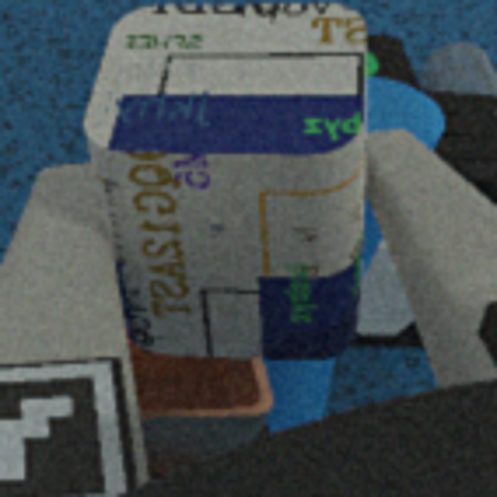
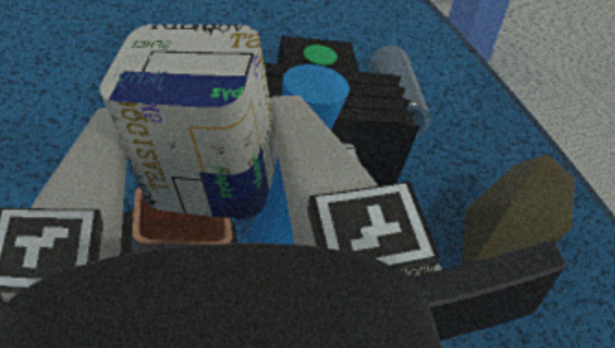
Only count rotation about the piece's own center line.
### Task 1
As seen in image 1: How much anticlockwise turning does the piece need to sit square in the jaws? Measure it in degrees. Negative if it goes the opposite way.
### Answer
18
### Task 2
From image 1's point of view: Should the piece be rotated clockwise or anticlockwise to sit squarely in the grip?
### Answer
anticlockwise
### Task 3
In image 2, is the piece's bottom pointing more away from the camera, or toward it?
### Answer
away
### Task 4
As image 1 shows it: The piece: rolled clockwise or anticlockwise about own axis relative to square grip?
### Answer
clockwise
